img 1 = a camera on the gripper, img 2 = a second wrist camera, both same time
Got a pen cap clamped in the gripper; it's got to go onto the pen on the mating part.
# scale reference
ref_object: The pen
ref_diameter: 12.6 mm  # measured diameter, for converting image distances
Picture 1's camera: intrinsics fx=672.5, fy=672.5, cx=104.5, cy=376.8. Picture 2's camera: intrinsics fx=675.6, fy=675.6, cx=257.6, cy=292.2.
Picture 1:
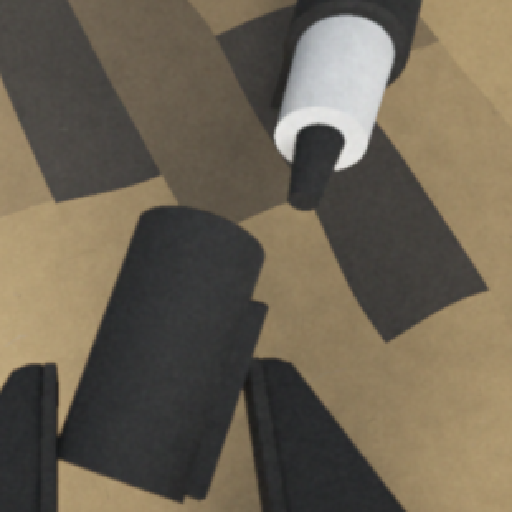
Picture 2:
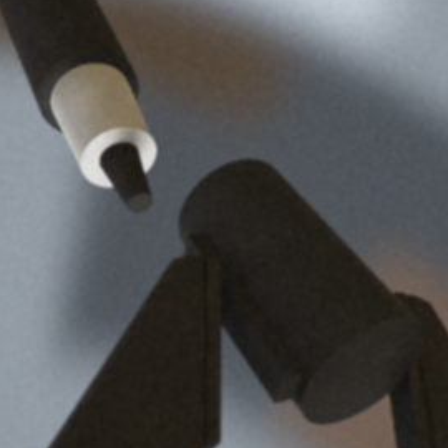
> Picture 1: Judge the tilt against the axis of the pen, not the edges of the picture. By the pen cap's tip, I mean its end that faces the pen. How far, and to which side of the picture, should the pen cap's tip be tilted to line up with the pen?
2° to the left
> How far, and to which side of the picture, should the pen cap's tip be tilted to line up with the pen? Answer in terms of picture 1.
2° to the left
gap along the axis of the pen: 6.2 mm
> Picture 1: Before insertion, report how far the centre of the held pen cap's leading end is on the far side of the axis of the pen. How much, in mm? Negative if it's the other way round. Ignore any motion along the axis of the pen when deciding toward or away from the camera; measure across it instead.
3.8
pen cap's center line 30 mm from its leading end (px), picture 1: (123, 462)
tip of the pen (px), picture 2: (140, 203)
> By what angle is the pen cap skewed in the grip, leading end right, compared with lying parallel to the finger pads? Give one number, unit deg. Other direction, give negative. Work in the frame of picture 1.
21
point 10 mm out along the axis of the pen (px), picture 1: (283, 270)
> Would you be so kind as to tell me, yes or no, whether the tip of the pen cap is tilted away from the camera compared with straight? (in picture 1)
No
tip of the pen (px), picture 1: (303, 201)
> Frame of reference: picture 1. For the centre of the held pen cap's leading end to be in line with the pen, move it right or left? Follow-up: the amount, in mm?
right, 10.7 mm
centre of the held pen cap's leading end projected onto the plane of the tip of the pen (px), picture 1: (214, 198)
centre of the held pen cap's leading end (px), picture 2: (231, 209)
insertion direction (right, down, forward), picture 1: [0.32, -0.89, 0.31]
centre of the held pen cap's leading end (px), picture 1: (201, 238)
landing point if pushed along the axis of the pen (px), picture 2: (214, 179)
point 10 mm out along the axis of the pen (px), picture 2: (164, 255)
